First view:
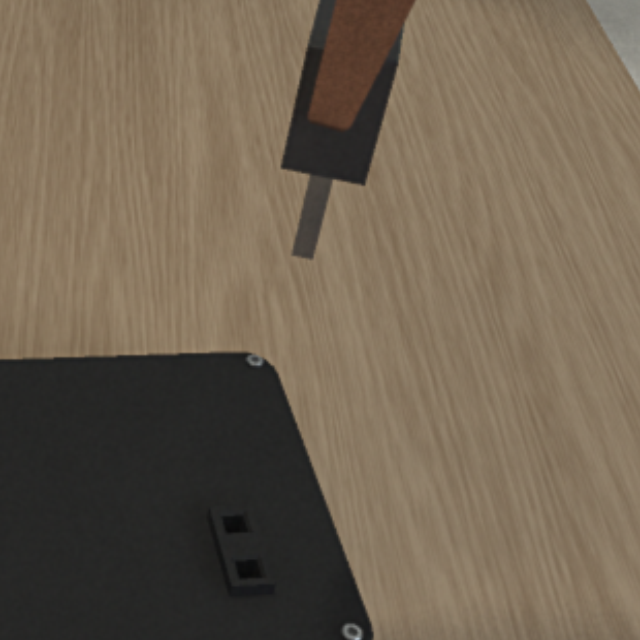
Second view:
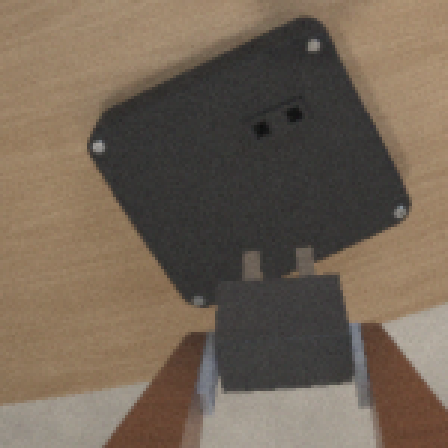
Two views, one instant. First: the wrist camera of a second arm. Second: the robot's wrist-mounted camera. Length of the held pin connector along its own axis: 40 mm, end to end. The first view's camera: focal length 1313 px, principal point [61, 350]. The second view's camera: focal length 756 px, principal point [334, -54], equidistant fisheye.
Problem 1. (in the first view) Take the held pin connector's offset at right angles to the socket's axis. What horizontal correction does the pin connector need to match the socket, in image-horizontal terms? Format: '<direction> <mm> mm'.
right 2.2 mm

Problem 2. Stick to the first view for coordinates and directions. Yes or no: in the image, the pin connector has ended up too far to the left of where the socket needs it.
Yes

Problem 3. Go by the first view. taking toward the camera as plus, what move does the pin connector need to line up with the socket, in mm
+2.5 mm

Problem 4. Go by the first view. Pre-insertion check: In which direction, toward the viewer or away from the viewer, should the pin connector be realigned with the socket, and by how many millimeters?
Toward the viewer, 2.5 mm

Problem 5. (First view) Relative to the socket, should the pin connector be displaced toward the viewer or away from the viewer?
Toward the viewer

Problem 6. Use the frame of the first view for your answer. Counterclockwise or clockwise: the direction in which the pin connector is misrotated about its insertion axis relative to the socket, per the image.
clockwise

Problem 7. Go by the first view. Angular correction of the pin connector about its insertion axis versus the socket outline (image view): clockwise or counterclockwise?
counterclockwise

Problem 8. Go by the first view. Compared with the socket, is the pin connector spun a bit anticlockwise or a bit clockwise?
clockwise
